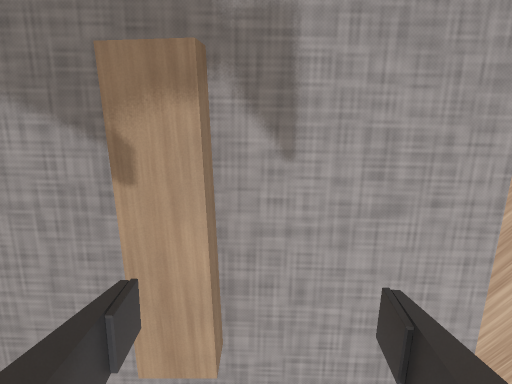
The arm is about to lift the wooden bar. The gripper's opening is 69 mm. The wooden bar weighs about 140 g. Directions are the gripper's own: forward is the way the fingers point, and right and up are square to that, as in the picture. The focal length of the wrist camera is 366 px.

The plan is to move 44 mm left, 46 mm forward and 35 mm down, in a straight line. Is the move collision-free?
Yes

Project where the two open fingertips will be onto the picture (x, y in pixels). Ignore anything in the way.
[78, 311] and [235, 317]

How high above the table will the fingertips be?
58 mm

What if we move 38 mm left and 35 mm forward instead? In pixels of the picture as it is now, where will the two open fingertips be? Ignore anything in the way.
[71, 249] and [251, 255]

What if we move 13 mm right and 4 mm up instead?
[183, 293] and [425, 302]
